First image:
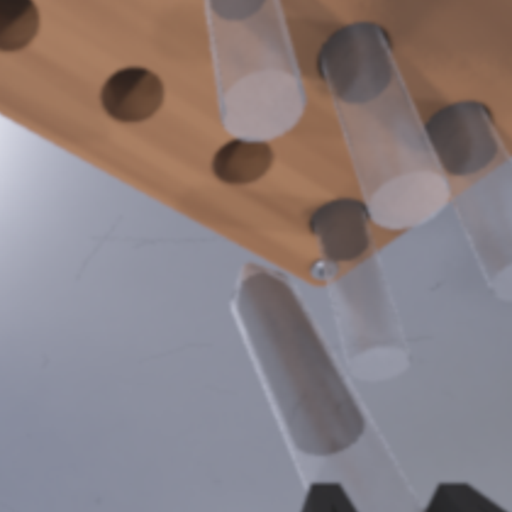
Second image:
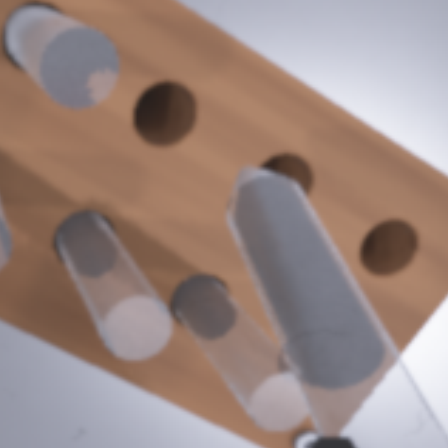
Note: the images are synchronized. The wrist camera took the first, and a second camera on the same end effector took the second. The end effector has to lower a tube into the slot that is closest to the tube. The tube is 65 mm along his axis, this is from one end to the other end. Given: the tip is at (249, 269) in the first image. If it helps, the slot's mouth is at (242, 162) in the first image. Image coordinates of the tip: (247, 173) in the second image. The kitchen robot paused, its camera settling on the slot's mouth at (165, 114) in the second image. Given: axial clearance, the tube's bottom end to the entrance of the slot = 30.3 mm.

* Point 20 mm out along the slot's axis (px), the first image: (254, 235)
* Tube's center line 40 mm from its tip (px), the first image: (338, 451)
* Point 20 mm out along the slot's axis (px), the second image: (204, 140)
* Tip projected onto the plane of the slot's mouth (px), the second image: (178, 127)
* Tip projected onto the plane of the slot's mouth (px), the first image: (231, 151)
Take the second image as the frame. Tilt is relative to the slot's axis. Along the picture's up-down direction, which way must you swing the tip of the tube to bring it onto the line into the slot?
Downward
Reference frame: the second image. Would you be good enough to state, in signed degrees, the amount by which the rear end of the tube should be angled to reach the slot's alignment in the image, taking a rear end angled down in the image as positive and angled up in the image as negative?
-15°
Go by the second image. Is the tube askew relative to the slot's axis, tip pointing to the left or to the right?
Right
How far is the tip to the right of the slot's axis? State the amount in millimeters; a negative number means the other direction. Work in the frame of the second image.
2.6
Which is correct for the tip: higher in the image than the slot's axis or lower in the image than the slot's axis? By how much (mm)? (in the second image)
Lower, 2.3 mm
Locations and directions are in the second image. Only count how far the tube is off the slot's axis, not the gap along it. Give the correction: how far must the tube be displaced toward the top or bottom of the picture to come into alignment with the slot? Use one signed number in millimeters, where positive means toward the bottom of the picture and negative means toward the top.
-2.3 mm
